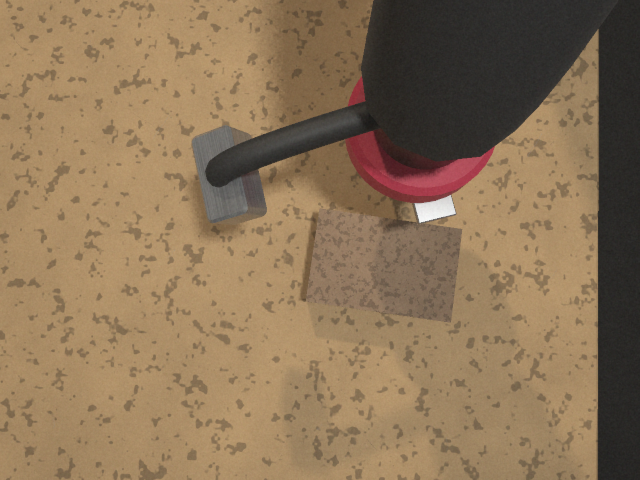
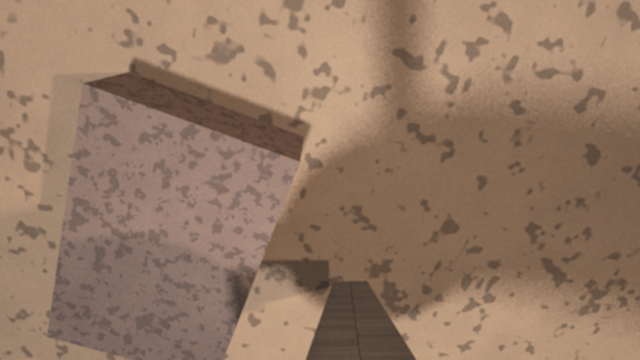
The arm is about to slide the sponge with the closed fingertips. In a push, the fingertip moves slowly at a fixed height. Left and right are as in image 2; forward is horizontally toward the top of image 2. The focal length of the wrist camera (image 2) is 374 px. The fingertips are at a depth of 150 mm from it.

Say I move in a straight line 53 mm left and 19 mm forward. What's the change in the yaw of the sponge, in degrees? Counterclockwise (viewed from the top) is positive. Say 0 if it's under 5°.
0
